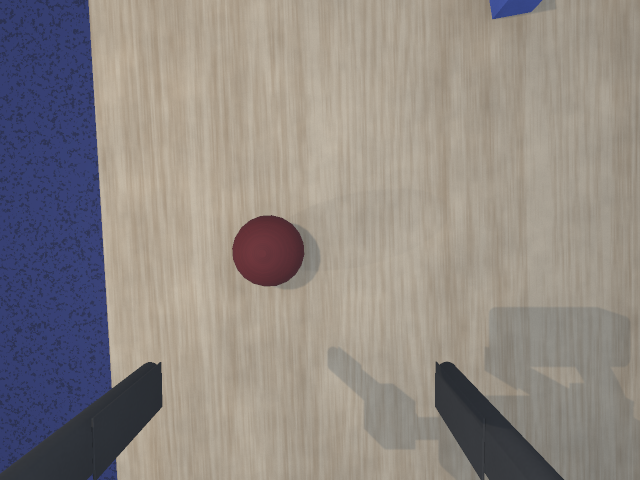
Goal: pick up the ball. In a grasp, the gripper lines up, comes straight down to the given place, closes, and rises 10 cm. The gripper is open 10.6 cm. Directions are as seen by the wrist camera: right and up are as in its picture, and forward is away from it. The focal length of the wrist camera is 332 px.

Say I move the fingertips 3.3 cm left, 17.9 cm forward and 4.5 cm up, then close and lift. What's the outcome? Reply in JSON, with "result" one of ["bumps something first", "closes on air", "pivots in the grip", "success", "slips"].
{"result": "success"}

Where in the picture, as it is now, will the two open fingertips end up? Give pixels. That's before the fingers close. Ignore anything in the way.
(218, 251) and (332, 251)

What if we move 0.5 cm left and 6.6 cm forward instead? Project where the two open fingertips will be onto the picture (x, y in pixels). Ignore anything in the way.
(206, 335) and (386, 335)

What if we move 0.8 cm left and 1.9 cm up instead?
(142, 336) and (414, 336)

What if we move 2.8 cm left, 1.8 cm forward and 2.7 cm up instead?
(118, 306) and (357, 306)

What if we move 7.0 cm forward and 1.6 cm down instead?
(217, 360) and (394, 359)
